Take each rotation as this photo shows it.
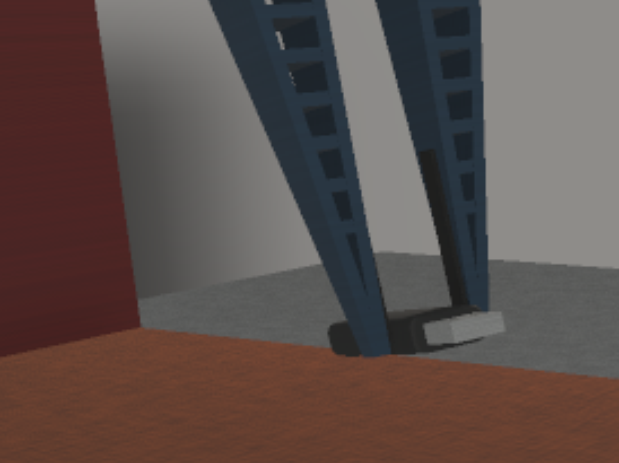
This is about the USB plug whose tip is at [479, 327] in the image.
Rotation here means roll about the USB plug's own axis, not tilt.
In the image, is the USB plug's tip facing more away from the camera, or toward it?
Toward
